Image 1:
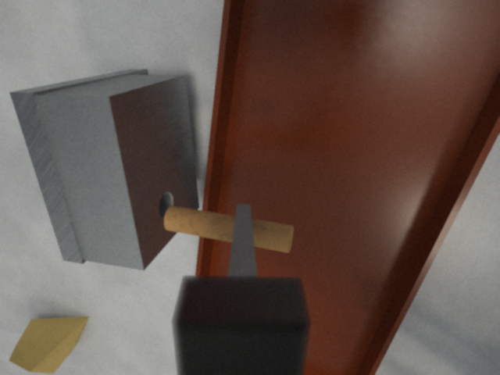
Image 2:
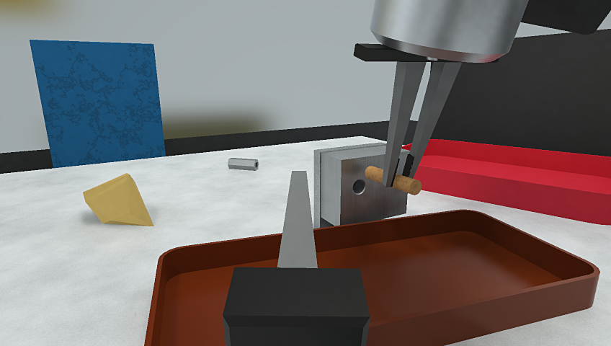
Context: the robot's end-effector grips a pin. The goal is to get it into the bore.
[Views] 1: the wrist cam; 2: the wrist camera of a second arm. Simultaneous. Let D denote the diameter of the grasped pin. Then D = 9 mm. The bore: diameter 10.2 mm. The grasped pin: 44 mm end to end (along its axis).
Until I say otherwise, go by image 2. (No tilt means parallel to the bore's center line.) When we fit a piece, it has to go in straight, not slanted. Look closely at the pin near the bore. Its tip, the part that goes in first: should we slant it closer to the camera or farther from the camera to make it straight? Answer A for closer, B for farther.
A
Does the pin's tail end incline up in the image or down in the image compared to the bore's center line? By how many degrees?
0 deg
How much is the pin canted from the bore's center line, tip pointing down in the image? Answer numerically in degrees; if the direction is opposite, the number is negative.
0
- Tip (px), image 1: [170, 218]
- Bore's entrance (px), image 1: [166, 205]
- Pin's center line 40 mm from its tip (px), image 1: [279, 237]
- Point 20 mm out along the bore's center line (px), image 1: [213, 211]
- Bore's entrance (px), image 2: [359, 186]
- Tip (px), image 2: [370, 172]
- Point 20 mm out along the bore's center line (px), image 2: [377, 194]
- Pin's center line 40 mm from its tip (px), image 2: [411, 186]
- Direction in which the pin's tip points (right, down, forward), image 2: [-0.44, -0.20, 0.87]
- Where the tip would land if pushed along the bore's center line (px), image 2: [362, 169]
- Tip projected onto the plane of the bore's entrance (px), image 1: [149, 215]
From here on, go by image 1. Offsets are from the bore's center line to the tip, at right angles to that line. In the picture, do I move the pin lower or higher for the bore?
Move it higher in the picture.
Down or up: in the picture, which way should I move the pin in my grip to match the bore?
up
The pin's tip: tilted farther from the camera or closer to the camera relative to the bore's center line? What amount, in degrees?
0 deg
